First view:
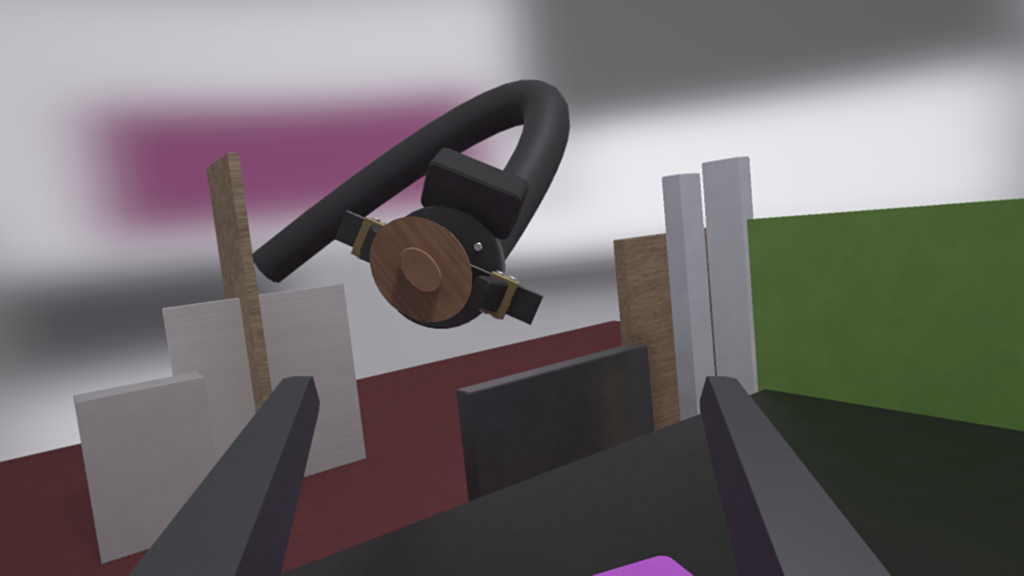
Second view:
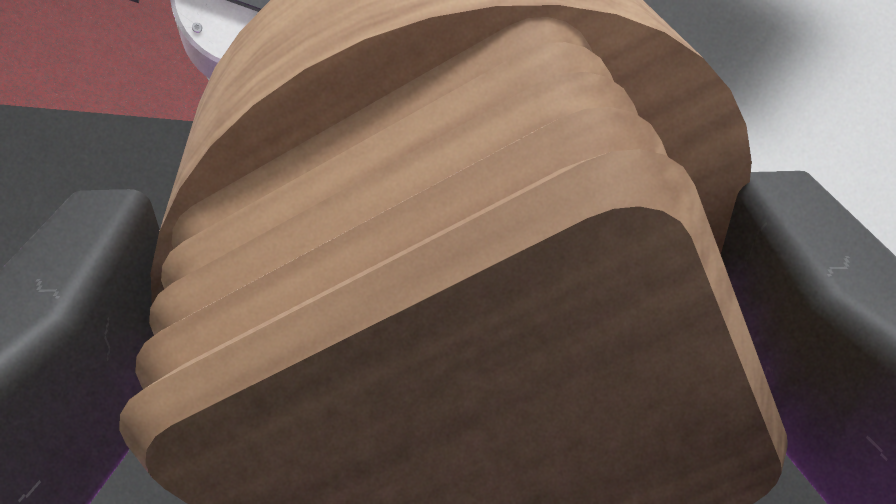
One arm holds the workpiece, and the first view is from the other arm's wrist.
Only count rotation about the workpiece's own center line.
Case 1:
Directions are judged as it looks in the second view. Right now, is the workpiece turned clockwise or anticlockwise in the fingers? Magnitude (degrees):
Anticlockwise, 27°
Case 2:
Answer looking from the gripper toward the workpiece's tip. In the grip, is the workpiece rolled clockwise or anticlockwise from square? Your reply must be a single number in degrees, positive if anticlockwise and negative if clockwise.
27
